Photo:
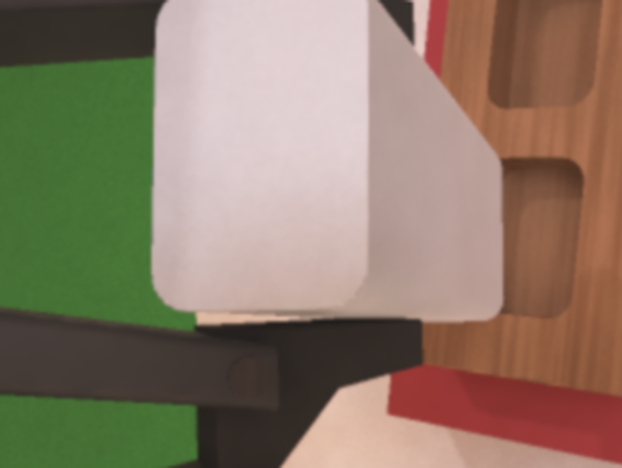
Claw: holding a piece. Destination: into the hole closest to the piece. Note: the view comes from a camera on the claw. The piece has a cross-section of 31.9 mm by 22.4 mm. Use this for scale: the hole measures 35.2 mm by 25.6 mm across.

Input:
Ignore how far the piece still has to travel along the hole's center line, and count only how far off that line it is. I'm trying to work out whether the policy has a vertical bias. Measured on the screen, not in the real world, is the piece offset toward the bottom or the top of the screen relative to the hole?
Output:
Bottom
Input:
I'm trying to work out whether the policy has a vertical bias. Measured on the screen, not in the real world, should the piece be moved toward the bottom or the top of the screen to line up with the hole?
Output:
Top
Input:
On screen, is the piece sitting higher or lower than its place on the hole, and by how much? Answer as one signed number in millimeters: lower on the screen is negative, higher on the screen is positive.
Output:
-4.0 mm
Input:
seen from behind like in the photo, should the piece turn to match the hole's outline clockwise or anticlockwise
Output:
clockwise
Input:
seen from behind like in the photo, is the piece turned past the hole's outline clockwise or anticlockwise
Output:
anticlockwise
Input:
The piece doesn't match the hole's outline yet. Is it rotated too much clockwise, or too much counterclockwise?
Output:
It's rotated too much counterclockwise.
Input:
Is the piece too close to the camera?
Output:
No.
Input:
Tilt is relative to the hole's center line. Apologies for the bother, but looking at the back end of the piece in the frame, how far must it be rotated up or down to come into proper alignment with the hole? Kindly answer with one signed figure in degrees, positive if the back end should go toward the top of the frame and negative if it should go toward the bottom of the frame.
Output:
-4°
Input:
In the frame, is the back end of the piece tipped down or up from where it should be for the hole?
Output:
up
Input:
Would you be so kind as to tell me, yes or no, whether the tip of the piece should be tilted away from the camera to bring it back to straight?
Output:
No
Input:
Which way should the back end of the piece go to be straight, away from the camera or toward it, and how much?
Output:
Away from the camera, 14 degrees.
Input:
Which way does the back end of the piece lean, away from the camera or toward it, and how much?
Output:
Toward the camera, 14 degrees.
